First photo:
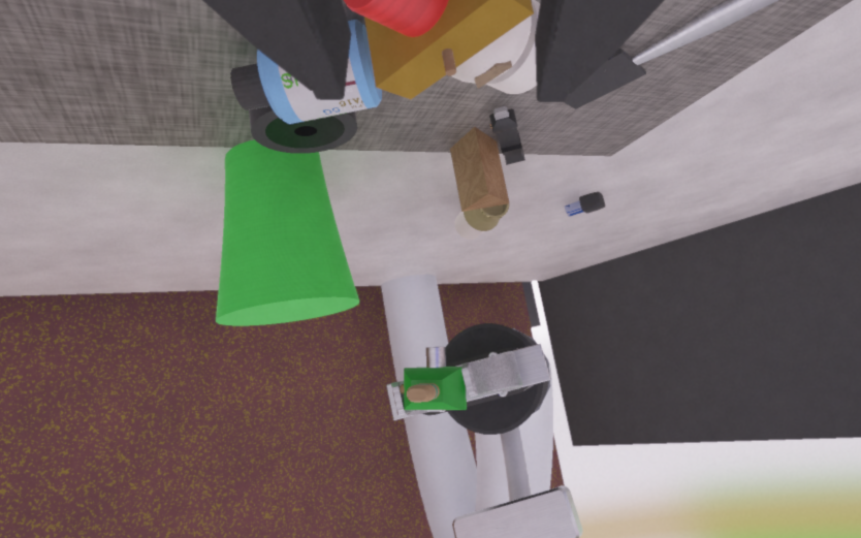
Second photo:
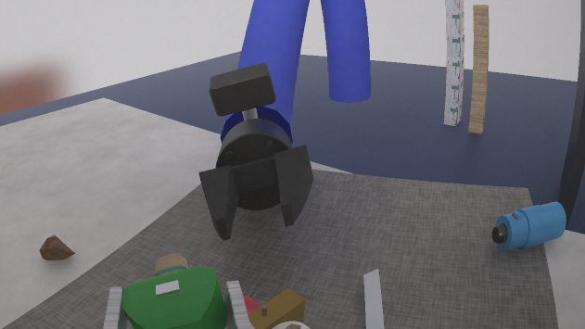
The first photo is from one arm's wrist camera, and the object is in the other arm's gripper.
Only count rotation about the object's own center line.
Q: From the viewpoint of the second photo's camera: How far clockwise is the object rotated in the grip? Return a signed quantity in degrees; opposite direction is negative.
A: -13
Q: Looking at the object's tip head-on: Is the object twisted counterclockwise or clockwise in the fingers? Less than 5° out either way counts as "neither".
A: clockwise
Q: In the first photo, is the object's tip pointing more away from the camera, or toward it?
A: toward
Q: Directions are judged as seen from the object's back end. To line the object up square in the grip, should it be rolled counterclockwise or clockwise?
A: clockwise
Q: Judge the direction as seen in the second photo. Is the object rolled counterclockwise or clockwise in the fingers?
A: counterclockwise
